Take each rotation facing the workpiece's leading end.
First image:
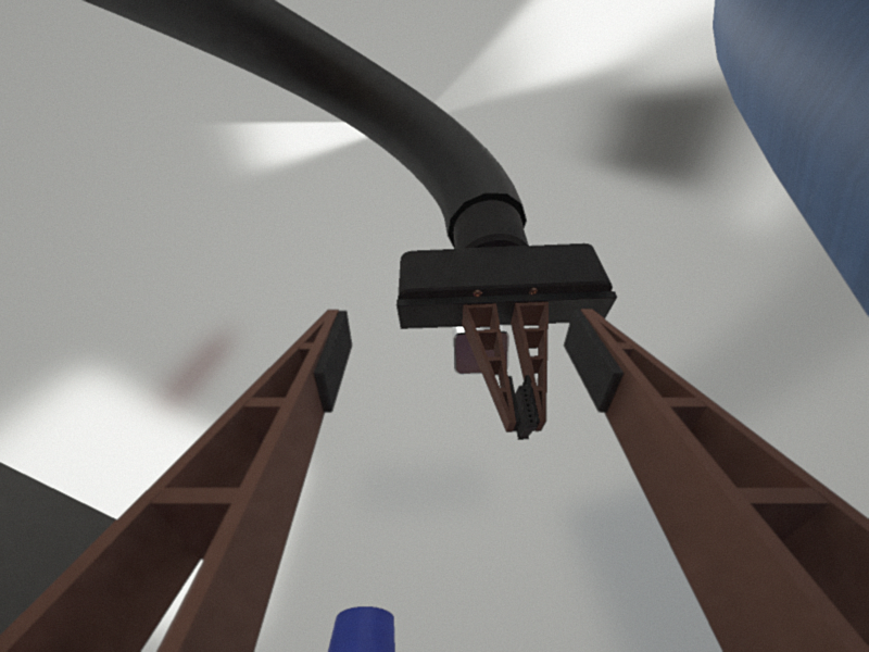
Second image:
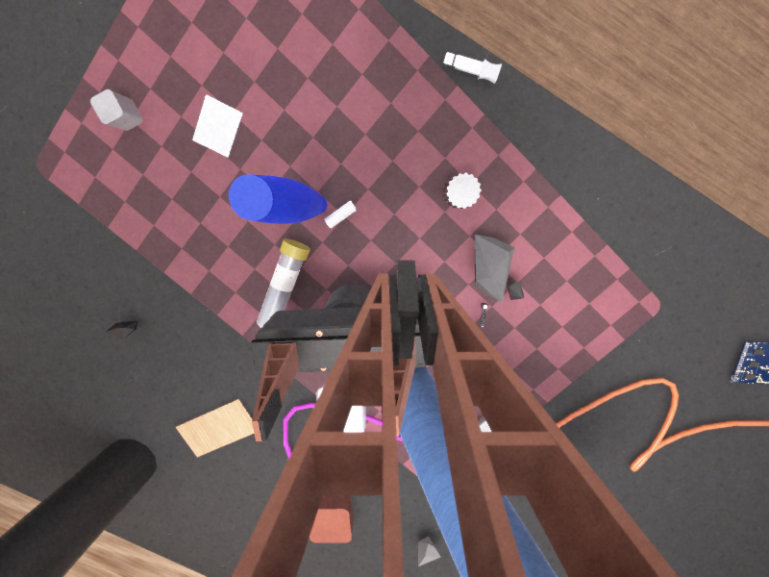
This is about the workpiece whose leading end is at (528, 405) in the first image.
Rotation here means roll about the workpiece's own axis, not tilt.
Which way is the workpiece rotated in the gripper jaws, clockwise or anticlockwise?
Anticlockwise
